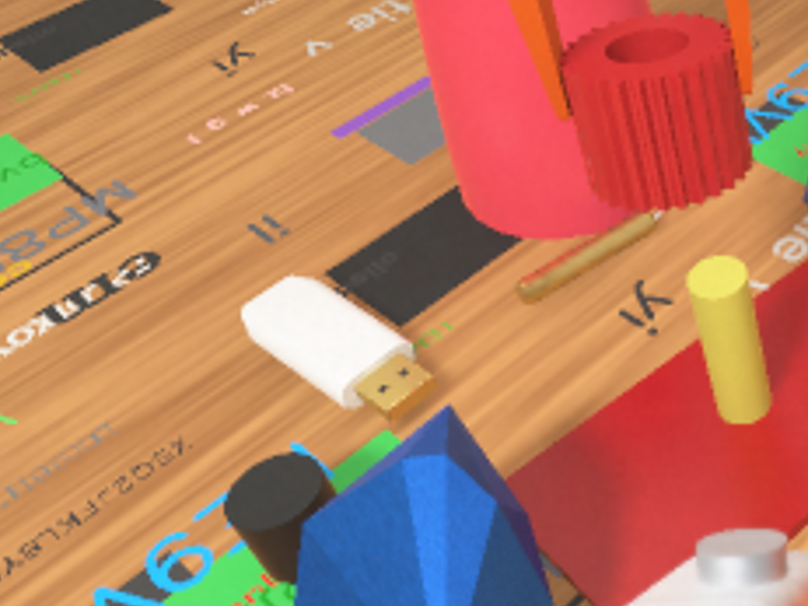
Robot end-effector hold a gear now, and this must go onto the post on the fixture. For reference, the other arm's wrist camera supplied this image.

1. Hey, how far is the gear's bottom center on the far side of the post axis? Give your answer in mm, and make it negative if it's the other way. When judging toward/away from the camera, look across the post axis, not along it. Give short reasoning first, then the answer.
Bottom at [672, 170], post at [717, 276]
Gap along the axis ≈ 30.8 mm
Pushed straight on, it lands at [700, 292]
Its miss has a component of 11.3 px closer to the camera
Scale that way ≈ 3.66 px/mm
Offset = 11.3 / 3.66 = 3.1 mm
Answer: -3.1
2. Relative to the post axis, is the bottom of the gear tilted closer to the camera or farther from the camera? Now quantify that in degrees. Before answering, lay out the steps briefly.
If it were straight, the gear would be seen about 51° from end-on
It's seen about 62° from end-on
Its top leans 62 - 51 = 11° farther from the camera, so its bottom points closer to the camera
Answer: Closer, 11 degrees
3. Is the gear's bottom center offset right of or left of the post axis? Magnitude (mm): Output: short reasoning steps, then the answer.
Bottom at [672, 170], post at [717, 276]
Gap along the axis ≈ 30.8 mm
Pushed straight on, it lands at [700, 292]
Its miss has a component of 19.2 px left
Scale that way ≈ 5.32 px/mm
Offset = 19.2 / 5.32 = 3.6 mm
Answer: Left, 3.6 mm
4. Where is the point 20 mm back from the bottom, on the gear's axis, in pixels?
[651, 65]
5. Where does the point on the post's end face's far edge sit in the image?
[712, 256]
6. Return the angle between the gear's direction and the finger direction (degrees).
3 degrees
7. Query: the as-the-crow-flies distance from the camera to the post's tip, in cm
23.6 cm
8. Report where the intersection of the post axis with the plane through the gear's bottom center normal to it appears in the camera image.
[690, 154]
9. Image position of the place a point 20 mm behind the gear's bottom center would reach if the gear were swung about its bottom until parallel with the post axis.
[650, 76]
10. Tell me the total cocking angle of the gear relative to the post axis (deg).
11 degrees
